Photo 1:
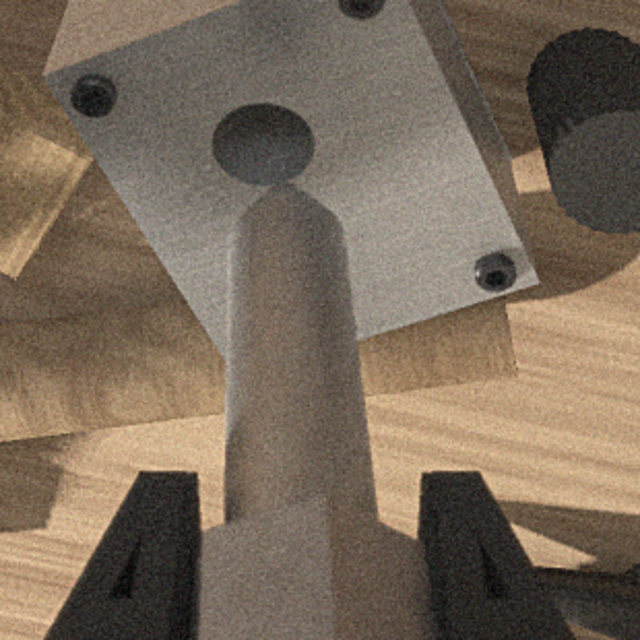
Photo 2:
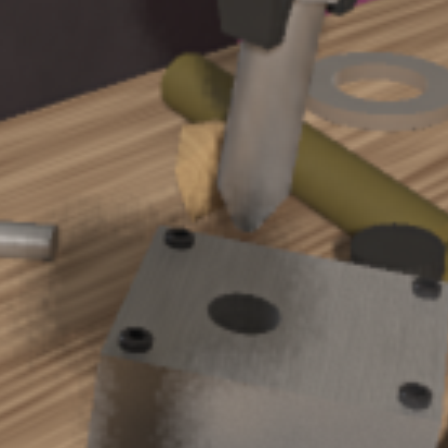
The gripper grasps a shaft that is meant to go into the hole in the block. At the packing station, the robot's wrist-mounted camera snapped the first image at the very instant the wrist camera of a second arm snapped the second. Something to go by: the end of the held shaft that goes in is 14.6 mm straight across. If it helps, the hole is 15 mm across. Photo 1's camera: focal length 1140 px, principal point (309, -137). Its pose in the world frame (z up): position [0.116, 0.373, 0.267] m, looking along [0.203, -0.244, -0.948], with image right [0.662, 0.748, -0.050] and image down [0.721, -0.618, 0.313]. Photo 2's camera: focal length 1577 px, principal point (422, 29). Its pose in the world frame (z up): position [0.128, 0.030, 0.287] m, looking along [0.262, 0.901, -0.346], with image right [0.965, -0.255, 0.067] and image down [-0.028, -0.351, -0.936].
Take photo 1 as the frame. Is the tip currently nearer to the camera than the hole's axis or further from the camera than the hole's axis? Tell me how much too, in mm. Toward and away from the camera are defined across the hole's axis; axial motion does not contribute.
nearer, 5 mm
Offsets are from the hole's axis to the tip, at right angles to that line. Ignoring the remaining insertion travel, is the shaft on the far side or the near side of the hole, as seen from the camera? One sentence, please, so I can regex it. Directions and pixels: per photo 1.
It is on the near side.
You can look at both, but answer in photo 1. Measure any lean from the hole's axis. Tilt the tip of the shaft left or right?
Right
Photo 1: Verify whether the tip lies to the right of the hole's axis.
yes
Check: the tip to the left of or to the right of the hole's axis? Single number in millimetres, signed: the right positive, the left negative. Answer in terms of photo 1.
3
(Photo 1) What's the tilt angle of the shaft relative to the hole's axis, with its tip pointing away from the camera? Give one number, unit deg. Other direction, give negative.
1.0
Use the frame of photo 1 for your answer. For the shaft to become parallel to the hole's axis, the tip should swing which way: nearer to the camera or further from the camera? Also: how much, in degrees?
nearer, 1.0 degrees
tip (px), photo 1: (284, 195)
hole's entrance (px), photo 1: (263, 145)
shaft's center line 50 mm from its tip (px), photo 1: (303, 566)
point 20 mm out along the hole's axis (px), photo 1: (257, 244)
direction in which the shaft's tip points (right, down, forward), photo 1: [-0.06, -0.41, 0.91]
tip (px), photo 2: (245, 226)
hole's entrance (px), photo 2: (244, 313)
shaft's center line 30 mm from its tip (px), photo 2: (271, 86)
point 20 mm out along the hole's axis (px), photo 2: (259, 225)
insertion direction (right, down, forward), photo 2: [-0.19, 0.92, 0.35]
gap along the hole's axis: 16 mm
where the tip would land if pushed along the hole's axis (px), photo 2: (233, 297)
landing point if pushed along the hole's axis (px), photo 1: (286, 117)
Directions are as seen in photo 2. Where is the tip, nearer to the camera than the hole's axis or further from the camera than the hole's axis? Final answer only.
further
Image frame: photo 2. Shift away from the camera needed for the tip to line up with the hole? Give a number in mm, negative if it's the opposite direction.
-5
